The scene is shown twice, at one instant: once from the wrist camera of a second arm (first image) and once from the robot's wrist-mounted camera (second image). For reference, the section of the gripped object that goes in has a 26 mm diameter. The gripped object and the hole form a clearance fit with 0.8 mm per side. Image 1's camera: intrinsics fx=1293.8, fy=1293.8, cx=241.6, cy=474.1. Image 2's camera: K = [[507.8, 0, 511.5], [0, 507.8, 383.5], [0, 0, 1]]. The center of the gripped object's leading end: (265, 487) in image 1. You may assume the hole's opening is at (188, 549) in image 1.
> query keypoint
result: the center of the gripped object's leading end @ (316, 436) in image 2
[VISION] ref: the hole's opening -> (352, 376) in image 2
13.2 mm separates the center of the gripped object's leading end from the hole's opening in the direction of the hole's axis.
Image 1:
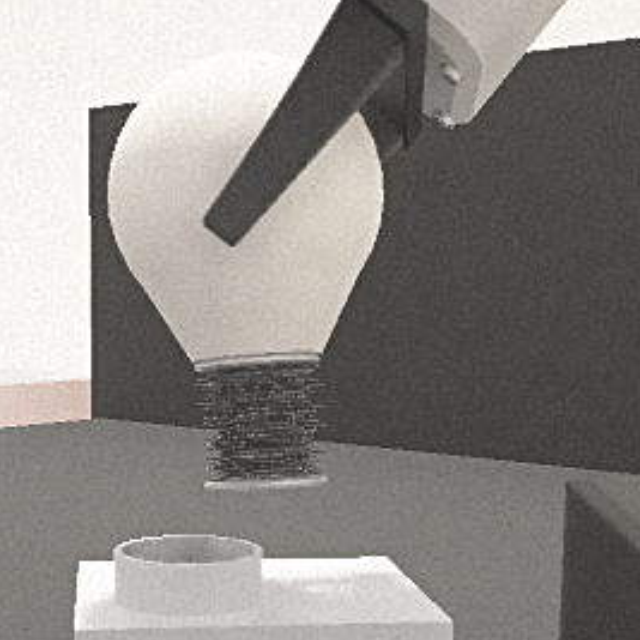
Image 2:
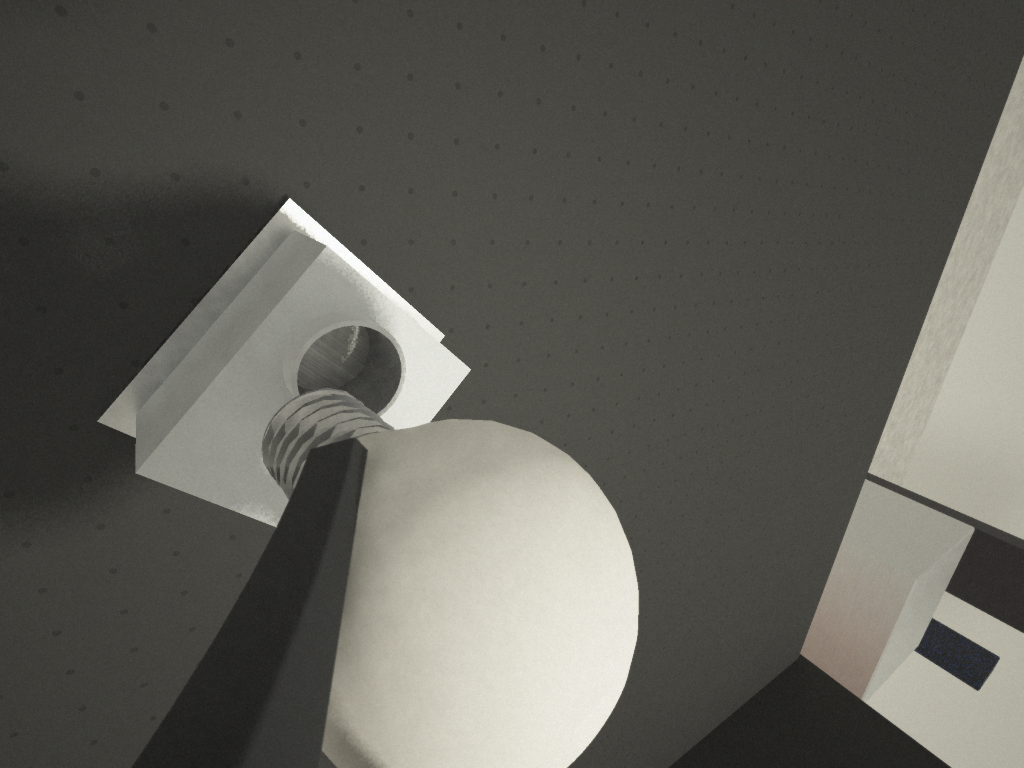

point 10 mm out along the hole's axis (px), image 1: (188, 500)
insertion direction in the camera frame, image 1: [-0.01, 0.99, 0.14]
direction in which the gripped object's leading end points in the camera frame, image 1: [0.07, 1.00, 0.02]
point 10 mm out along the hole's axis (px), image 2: (365, 389)
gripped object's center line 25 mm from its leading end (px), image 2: (366, 488)
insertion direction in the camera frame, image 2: [-0.56, -0.34, 0.76]
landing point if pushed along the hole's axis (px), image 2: (303, 415)
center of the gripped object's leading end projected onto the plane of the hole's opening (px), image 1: (265, 551)
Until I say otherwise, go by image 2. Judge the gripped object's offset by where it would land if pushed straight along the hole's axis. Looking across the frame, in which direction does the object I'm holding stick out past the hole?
To the left.
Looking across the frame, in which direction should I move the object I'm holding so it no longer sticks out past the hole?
To the right.
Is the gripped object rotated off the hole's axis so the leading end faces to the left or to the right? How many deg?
7.6° left
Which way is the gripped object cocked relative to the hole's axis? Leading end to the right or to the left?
left
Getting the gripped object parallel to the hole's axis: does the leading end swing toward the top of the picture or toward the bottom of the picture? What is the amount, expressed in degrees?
2.9° down
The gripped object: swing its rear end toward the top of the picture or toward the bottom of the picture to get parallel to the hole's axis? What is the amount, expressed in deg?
2.9° up
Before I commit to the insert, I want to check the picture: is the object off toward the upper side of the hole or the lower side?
It's off toward the lower side in the picture.
